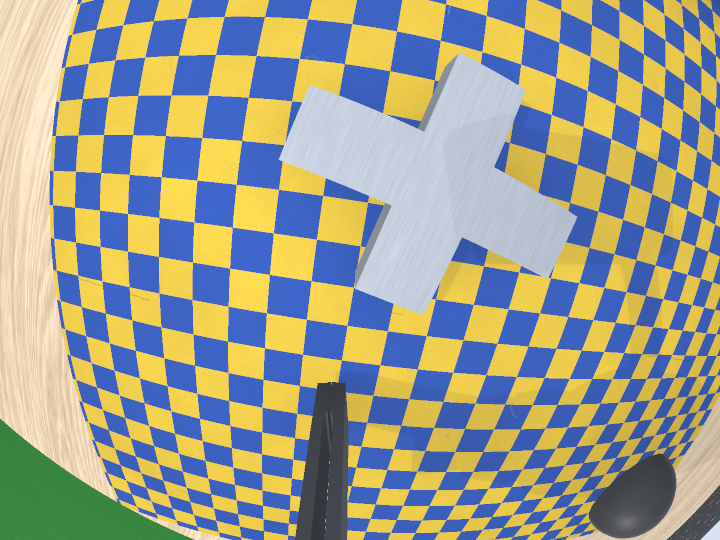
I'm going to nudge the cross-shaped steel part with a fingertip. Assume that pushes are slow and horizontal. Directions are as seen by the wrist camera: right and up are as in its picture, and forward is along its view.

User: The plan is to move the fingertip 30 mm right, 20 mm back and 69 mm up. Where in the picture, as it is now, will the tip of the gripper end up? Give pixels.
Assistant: (435, 193)

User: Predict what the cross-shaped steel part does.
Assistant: It slides along with almost no turn.
